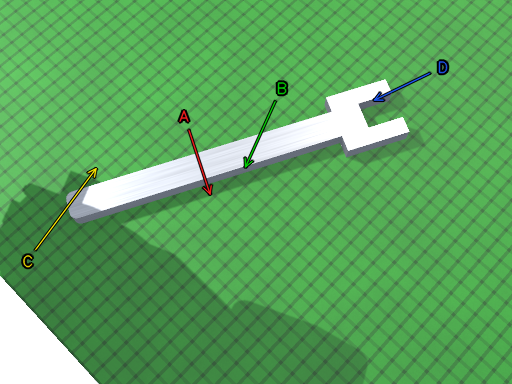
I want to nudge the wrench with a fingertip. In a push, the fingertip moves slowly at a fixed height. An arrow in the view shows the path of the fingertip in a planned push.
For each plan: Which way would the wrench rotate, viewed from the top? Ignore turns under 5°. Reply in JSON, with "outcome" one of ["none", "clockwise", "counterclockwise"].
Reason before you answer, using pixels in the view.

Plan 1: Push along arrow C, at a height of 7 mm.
Center of mass: (252, 153)
Path: (35, 249) to (95, 168)
Looking along the push, its line passes 91 mm left of the center of mass.
Pushing on the left turns it clockwise.
Answer: {"outcome": "clockwise"}
